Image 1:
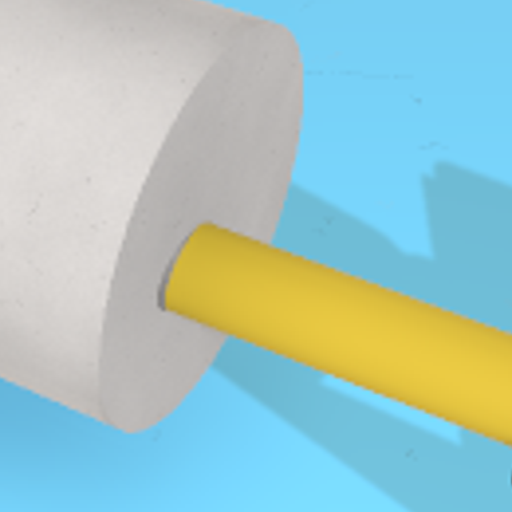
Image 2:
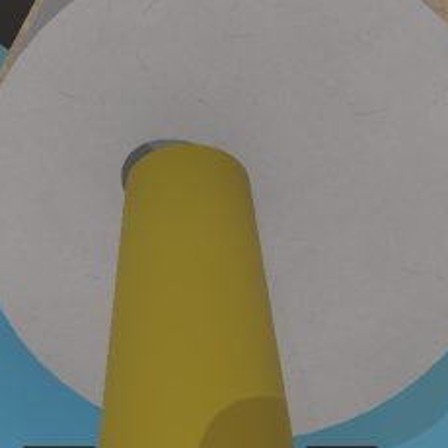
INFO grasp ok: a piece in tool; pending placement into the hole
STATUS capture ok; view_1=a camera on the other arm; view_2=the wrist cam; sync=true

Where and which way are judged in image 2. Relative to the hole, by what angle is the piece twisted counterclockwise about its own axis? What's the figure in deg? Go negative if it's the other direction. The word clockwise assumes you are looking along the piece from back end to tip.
+30

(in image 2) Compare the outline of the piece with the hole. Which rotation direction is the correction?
Clockwise
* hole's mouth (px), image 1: (182, 269)
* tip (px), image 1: (187, 266)
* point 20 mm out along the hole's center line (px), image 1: (267, 301)
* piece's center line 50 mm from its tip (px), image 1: (409, 351)
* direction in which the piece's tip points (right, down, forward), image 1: [-0.84, -0.39, 0.38]
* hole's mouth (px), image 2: (184, 189)
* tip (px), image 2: (187, 185)
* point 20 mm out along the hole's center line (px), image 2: (185, 239)
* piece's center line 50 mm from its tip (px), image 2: (192, 337)
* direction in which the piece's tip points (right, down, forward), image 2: [-0.03, -0.32, 0.95]
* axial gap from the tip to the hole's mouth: 1.1 mm
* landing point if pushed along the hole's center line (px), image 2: (187, 183)
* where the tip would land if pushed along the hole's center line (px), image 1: (183, 264)
